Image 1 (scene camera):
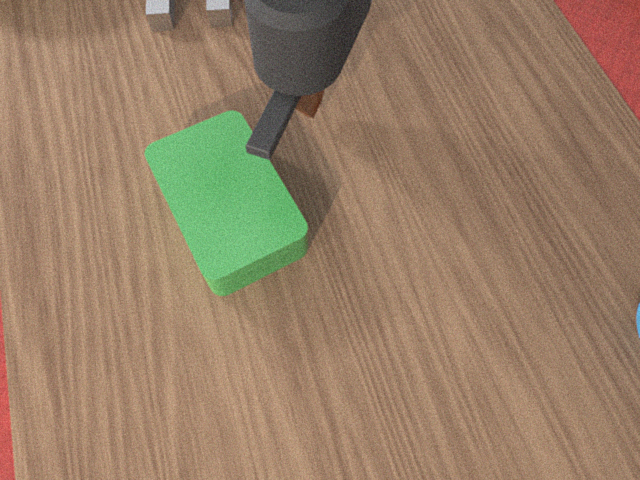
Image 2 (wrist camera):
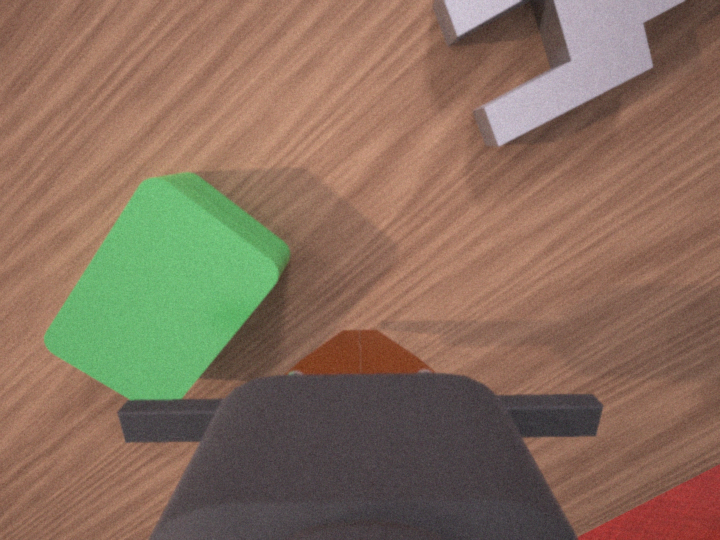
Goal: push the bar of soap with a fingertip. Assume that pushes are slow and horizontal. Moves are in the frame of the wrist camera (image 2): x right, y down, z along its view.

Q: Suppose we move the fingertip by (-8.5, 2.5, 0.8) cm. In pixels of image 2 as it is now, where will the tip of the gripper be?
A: (162, 388)

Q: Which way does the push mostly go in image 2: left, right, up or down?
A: left

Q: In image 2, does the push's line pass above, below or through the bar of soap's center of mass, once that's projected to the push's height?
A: Below it

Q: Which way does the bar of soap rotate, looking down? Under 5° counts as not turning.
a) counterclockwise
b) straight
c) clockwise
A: c
